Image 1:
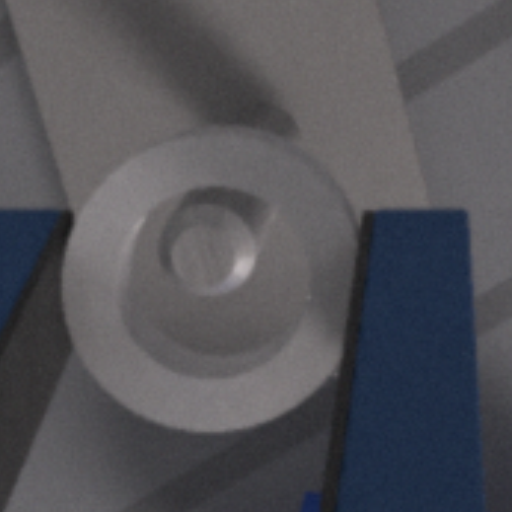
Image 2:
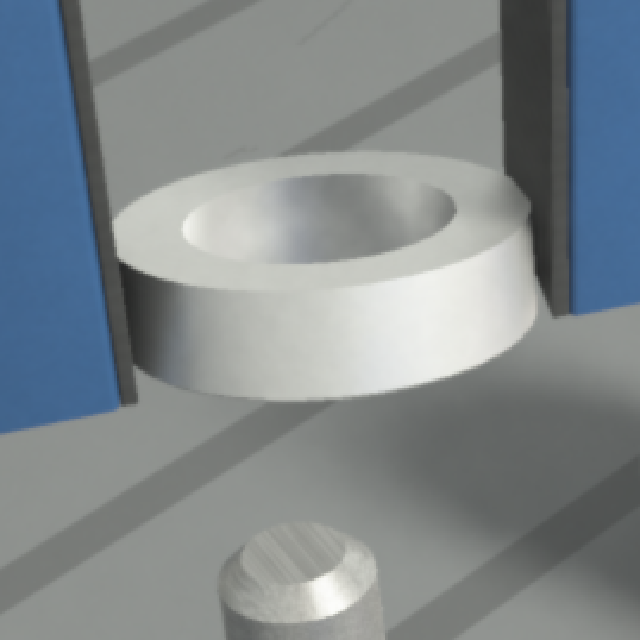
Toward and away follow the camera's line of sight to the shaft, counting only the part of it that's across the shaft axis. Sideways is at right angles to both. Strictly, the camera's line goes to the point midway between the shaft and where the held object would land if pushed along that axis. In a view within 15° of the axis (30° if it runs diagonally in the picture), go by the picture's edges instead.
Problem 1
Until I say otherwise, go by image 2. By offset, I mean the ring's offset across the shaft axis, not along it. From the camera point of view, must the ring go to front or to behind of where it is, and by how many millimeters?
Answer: To front, 6.3 mm

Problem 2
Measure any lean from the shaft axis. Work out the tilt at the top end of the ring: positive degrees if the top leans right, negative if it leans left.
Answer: +2°

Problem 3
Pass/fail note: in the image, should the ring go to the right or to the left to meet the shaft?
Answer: To the left

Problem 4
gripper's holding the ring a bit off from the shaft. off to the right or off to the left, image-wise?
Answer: to the right

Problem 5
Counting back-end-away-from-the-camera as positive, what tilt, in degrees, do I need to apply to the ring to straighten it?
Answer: -11 degrees

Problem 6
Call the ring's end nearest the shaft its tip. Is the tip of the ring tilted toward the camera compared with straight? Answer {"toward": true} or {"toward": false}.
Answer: {"toward": true}
